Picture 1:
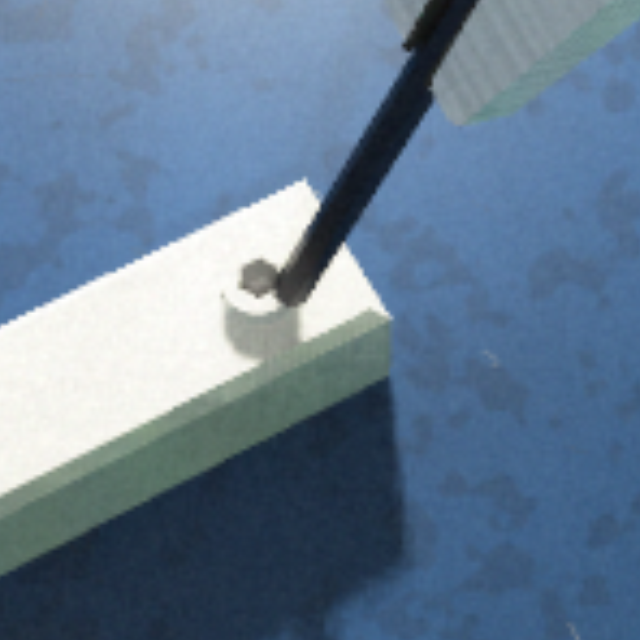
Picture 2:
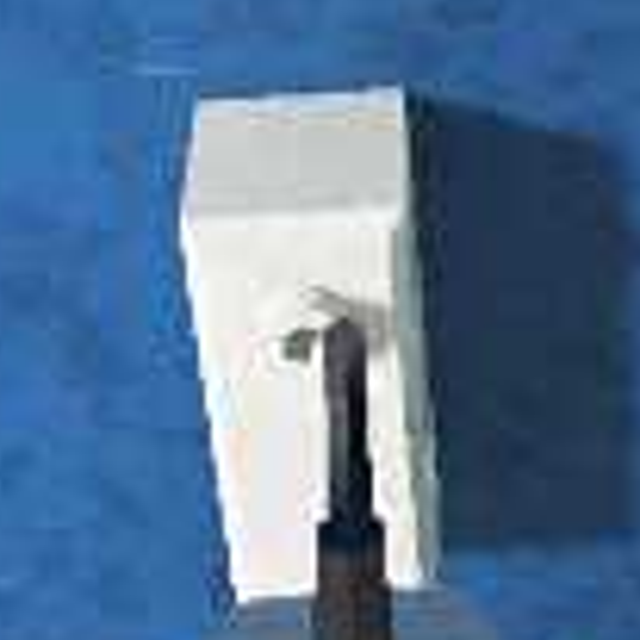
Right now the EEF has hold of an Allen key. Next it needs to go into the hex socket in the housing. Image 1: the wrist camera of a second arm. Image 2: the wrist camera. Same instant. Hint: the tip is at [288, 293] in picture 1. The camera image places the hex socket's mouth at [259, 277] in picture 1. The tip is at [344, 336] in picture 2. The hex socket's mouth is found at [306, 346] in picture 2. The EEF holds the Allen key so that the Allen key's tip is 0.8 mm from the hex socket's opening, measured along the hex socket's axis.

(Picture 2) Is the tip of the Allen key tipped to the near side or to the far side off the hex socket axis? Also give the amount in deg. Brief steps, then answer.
If it were straight, the Allen key would be seen about 48° from end-on
It's seen about 26° from end-on
Its back end leans 48 - 26 = 22° to the near side, so its tip points to the far side
So: 22 degrees to the far side

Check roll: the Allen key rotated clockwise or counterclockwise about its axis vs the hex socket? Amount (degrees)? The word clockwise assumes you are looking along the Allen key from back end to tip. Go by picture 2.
Can't tell exactly from this view: probably between 9 degrees clockwise and 21 degrees counterclockwise. A closer look or another angle would help.

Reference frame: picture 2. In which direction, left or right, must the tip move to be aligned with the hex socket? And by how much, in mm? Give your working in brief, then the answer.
Tip at [344, 336], hex socket at [306, 346]
Gap along the axis ≈ 0.8 mm
Pushed straight in, it lands at [344, 329]
Its miss has a component of 38.0 px right
Scale that way ≈ 11.33 px/mm
Offset = 38.0 / 11.33 = 3.4 mm
So: 3.4 mm left

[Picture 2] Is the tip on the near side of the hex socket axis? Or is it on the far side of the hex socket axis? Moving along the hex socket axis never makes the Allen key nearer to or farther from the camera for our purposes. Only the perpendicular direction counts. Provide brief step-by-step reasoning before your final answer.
Picture 2: tip at [344, 336], hex socket at [306, 346]
Picture 1: tip at [288, 293], hex socket at [259, 277]
Let g be the gap along the axis, d the offset away from picture 2's camera, and s the offset to the right in picture 2
s ≈ 3.4 mm
In picture 2 it looks -0.9 mm out along the axis: 0.74 g + 0.67 d - 0.01 s = -0.9
In picture 1 it looks 3.0 mm across the axis (right is positive): -0.96 d + 0.27 s = 3.0
Solving: g = 0.8 mm, d = -2.2 mm
So: near side
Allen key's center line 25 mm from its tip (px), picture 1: [369, 163]
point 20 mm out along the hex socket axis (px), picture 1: [250, 189]
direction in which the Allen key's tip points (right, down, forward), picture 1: [-0.36, 0.54, 0.76]
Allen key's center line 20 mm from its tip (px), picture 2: [348, 462]
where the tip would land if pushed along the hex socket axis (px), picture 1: [289, 296]

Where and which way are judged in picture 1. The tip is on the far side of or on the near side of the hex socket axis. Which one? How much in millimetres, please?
2.6 mm to the near side

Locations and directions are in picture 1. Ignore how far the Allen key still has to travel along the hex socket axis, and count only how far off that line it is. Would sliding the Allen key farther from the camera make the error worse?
No
